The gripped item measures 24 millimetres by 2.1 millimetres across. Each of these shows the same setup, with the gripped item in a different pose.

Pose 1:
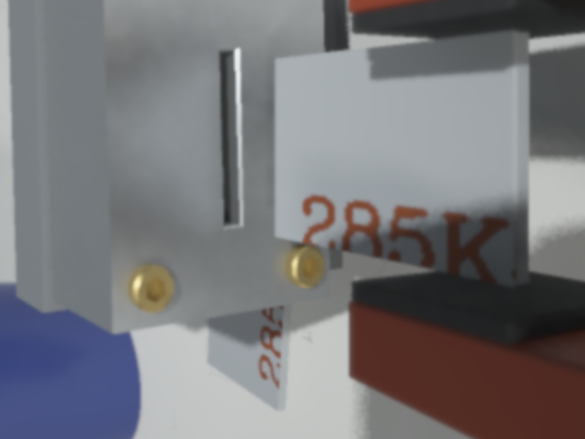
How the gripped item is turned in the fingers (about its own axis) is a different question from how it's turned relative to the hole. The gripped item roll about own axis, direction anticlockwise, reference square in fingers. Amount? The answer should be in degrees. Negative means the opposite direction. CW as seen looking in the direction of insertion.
0.0
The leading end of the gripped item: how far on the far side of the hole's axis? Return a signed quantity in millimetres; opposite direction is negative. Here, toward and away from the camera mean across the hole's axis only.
3.9
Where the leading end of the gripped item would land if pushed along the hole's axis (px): [252, 146]

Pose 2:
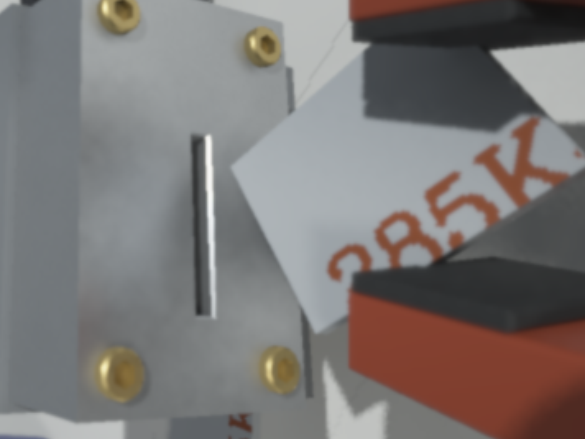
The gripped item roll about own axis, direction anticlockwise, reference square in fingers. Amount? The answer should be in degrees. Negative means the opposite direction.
-15.2
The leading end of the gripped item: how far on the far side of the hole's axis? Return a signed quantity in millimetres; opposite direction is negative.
1.5
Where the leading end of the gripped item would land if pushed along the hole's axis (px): [214, 248]

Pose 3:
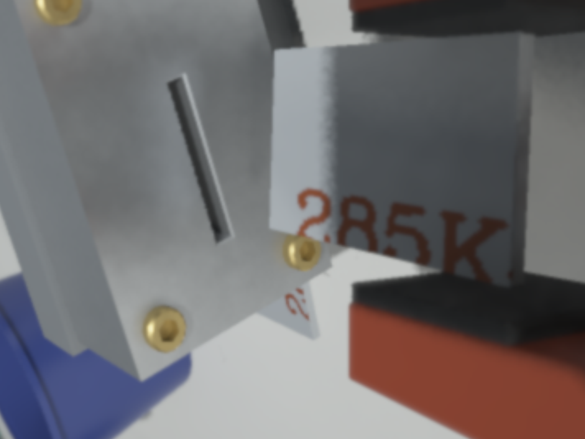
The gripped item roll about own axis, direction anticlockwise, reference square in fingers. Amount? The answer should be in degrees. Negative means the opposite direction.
0.0
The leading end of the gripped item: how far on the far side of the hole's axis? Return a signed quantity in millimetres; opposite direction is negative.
5.9
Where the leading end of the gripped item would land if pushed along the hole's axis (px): [235, 138]

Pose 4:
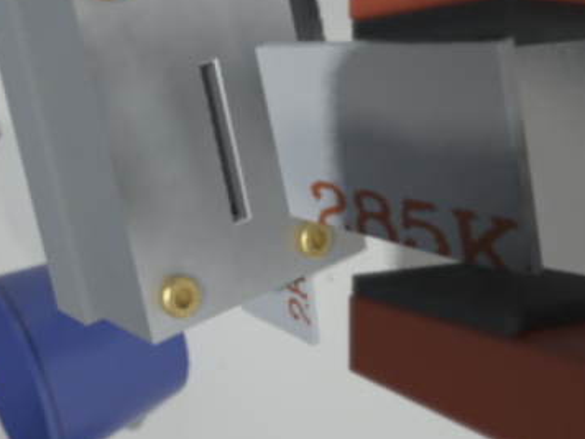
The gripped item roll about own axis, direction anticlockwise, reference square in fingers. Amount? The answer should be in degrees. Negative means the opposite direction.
19.0
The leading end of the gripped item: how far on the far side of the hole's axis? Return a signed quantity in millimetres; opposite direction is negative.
-0.8
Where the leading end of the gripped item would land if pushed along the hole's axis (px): [221, 130]
